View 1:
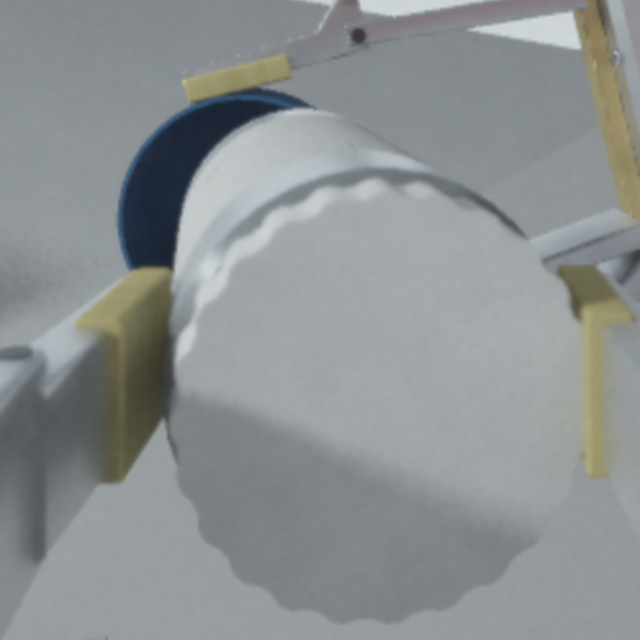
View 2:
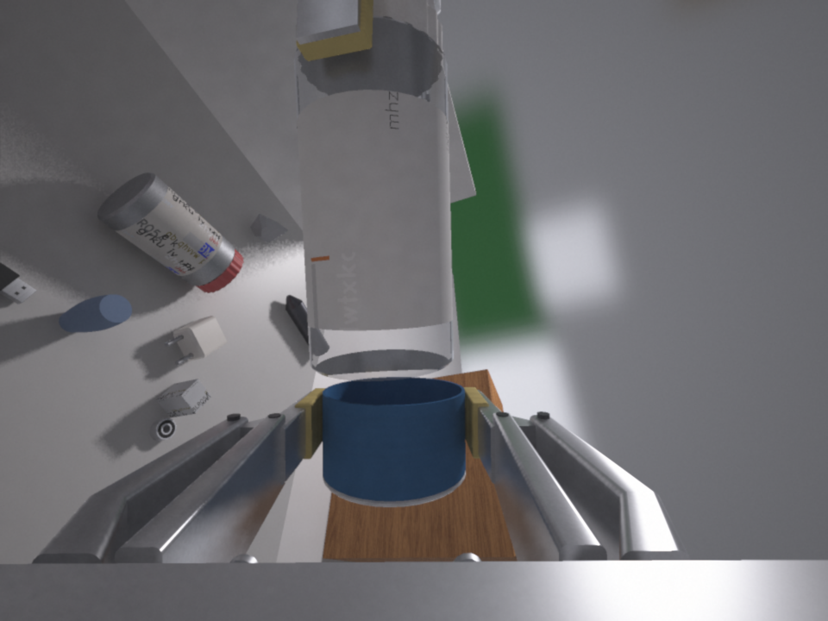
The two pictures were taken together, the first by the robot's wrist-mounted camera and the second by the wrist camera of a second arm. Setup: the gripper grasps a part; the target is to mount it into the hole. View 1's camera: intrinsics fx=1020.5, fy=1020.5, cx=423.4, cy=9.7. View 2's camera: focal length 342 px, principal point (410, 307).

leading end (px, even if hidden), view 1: (300, 225)
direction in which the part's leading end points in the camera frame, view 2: [0.03, 1.00, 0.07]
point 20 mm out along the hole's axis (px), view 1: (235, 229)
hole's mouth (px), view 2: (394, 388)
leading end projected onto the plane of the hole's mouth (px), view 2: (383, 395)
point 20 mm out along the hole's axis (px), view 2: (394, 348)
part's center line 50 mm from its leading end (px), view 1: (320, 266)
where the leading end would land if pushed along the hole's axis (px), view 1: (301, 215)
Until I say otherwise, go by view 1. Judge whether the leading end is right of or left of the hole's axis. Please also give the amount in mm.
right, 16.8 mm
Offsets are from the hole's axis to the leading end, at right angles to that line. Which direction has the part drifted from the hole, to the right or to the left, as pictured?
It has drifted to the right.
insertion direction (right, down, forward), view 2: [0.01, 1.00, -0.04]
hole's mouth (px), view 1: (241, 216)
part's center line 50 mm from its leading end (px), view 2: (378, 250)
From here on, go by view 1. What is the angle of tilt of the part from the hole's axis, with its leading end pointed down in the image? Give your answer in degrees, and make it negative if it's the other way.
0
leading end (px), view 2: (383, 362)
